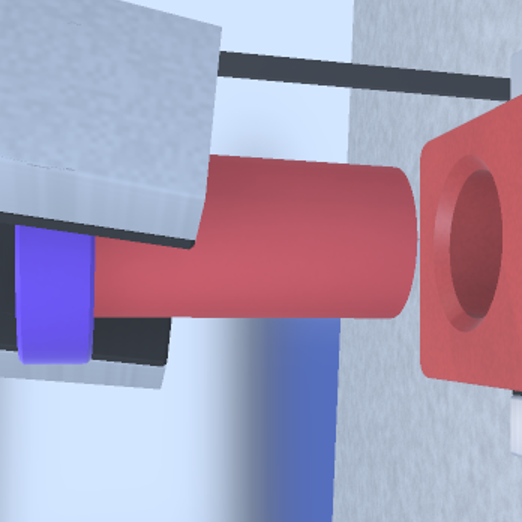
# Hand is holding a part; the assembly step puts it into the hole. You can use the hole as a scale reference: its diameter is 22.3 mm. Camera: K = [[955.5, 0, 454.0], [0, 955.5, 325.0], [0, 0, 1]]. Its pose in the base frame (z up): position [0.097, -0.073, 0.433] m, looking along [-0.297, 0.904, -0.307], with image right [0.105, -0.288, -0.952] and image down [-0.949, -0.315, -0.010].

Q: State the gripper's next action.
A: It's lined up and straight, so guide it straight in.
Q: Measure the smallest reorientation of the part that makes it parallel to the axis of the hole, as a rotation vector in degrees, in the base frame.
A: [0, 0, 0]
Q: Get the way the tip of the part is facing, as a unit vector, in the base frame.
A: [-0.02, 0.08, -1.00]
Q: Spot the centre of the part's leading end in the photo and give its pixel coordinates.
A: [391, 243]
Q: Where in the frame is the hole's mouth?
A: [465, 244]
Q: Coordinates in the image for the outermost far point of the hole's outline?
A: [438, 243]
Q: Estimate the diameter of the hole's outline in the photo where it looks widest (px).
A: 150 px
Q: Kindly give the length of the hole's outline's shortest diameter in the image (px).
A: 58 px
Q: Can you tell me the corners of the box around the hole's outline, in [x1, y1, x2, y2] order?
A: [438, 168, 496, 318]
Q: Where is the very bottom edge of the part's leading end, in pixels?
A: [389, 318]
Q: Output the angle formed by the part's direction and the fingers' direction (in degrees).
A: 8°
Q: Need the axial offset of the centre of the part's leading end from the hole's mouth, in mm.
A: 11.6 mm
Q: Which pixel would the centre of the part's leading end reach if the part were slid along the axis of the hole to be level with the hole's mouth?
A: [465, 245]
